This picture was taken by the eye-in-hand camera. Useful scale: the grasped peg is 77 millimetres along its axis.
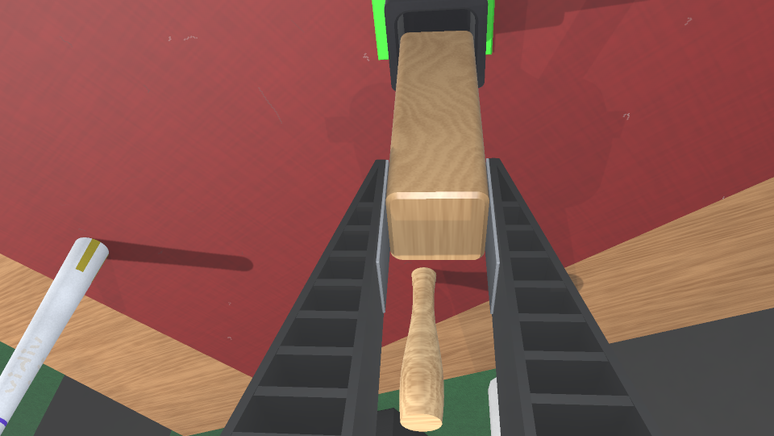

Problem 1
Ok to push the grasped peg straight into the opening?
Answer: Yes. It's lined up and straight, so slide it straight in.
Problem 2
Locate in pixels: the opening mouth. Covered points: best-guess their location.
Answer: (436, 48)
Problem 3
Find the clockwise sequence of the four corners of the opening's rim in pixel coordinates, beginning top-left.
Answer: (396, 14), (475, 9), (473, 79), (401, 82)
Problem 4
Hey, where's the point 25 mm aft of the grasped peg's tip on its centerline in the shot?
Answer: (436, 105)
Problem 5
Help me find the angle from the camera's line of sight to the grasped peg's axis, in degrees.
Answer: 30
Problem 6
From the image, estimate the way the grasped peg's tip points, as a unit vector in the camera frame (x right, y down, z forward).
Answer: [0.06, -0.72, 0.69]
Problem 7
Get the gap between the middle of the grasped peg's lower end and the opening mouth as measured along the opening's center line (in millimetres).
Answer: 9
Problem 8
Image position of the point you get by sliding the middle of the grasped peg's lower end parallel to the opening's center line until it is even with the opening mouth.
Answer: (436, 49)
